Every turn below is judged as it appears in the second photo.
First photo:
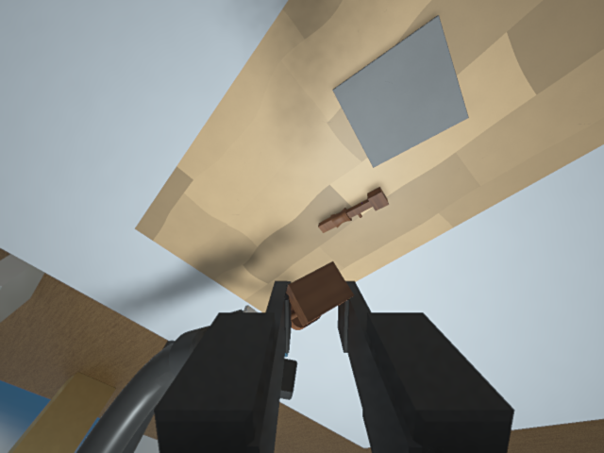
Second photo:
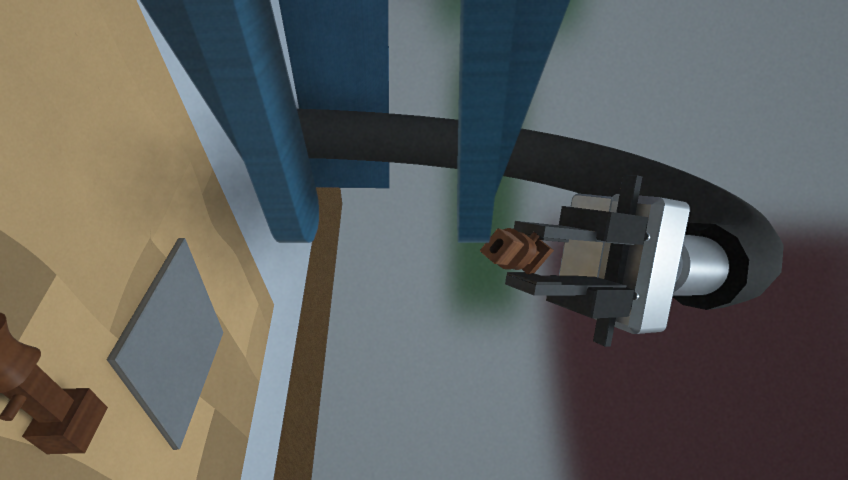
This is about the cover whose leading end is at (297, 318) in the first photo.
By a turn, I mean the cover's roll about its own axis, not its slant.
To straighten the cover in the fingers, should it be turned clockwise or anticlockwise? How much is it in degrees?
Anticlockwise, 29°

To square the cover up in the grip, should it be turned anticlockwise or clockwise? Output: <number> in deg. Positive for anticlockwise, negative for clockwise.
+29
